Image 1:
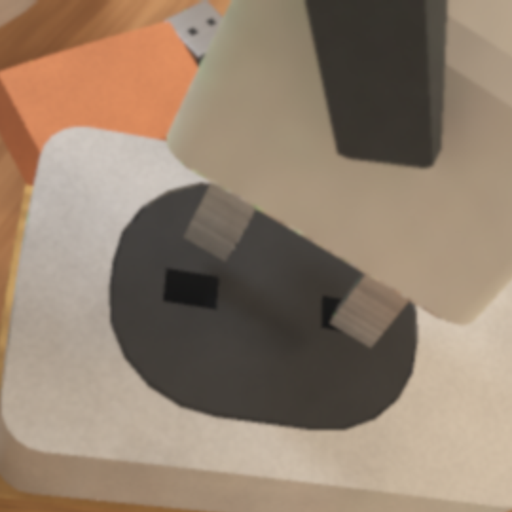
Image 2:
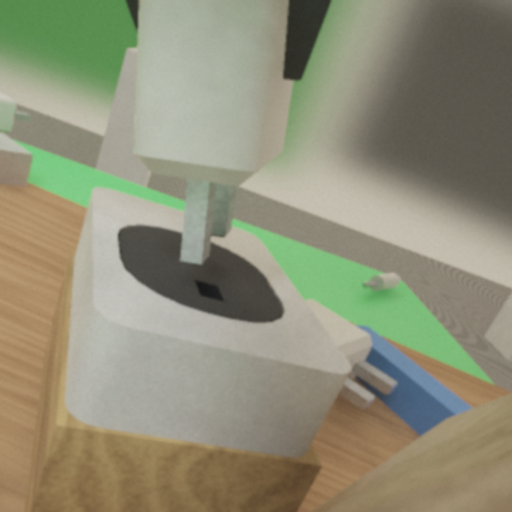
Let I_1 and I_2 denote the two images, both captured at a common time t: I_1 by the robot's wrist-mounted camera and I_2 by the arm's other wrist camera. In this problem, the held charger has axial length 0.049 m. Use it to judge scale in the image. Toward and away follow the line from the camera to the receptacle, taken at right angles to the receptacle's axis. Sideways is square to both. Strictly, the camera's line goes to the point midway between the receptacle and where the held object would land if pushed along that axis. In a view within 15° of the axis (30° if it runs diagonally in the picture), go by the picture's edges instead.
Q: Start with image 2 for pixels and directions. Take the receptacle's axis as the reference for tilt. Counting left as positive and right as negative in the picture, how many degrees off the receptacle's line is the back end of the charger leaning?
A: 14°

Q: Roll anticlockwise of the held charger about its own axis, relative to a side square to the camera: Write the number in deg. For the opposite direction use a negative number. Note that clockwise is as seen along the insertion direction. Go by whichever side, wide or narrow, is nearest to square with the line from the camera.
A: -12

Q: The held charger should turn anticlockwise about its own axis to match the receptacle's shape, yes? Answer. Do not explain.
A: Yes

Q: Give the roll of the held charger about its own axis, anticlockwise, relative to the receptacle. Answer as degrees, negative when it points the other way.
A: -24

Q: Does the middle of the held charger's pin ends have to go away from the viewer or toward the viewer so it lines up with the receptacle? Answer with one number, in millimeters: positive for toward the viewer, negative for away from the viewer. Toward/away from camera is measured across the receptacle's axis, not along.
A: -0.2

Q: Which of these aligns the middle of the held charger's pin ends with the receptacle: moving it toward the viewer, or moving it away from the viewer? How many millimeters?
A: Away, 0.2 mm
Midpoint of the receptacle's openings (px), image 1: [270, 302]
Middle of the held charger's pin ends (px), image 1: [281, 285]
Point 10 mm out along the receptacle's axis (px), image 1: [295, 269]
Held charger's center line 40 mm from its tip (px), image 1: [433, 60]
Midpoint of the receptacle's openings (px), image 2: [199, 268]
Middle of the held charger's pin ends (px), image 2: [208, 246]
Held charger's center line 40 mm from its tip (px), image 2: [230, 27]
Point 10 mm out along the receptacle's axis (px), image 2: [216, 224]
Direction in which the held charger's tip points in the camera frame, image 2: [-0.11, 0.90, 0.42]
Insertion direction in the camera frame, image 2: [-0.35, 0.84, 0.41]
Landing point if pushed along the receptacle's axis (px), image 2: [200, 268]
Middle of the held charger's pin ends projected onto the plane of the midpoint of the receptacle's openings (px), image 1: [269, 301]
